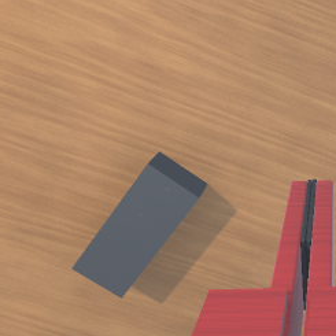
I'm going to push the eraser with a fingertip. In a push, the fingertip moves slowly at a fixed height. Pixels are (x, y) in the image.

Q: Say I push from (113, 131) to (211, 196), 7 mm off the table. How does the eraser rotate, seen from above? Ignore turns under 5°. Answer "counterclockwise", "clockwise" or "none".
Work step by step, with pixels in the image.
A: In the image, it goes mostly right.
The center of mass is at (140, 225).
The push's line passes above the center of mass.
Pushing right, above the center of mass, turns it clockwise.
Answer: clockwise
